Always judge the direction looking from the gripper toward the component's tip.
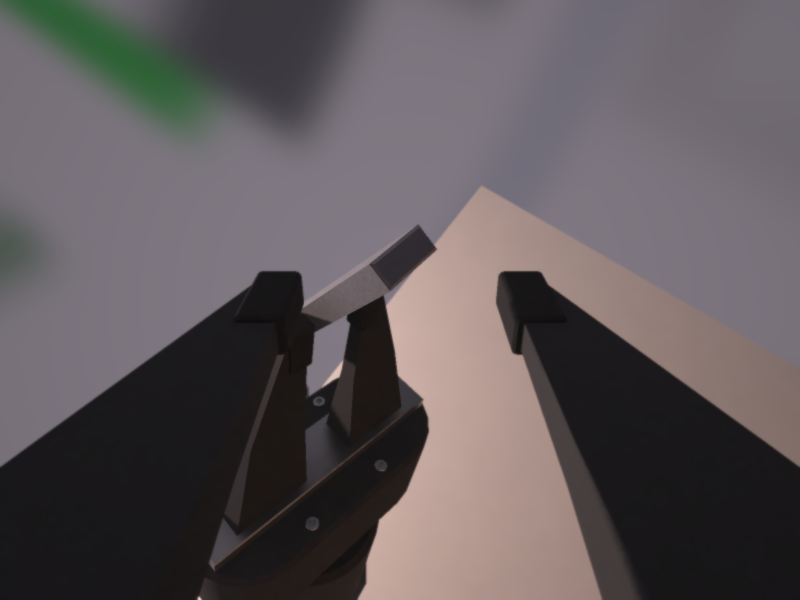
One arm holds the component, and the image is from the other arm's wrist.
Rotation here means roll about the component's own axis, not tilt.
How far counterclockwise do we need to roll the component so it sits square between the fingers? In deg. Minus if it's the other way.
9
